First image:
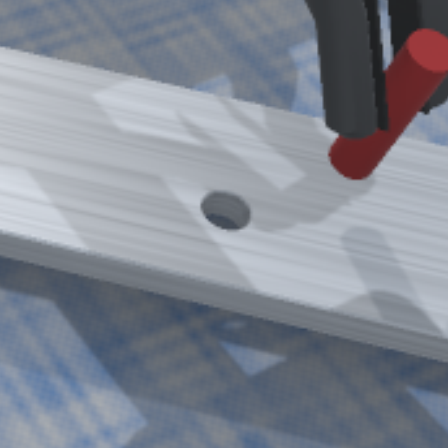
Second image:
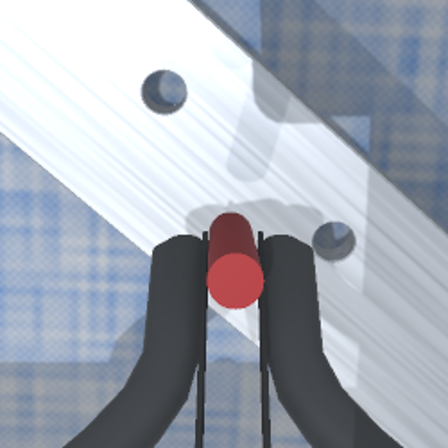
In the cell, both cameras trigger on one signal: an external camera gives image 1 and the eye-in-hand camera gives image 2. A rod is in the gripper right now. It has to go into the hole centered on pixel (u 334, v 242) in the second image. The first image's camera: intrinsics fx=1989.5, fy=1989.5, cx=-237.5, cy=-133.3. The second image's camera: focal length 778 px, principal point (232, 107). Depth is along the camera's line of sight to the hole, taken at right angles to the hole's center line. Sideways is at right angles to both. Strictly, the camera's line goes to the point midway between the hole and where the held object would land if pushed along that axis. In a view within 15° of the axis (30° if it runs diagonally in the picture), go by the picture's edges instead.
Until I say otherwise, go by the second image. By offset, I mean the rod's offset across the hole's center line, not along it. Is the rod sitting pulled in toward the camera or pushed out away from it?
Pulled in toward the camera, 8 mm.
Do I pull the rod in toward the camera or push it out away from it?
Push it out away from the camera, 8 mm.
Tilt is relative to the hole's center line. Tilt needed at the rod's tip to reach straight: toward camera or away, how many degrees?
Toward, 11°
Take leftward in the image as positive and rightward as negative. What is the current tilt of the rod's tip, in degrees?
3°
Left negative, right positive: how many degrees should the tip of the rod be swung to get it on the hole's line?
3°
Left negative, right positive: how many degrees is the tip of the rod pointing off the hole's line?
-3°
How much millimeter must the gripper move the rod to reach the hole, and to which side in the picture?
17 mm to the right
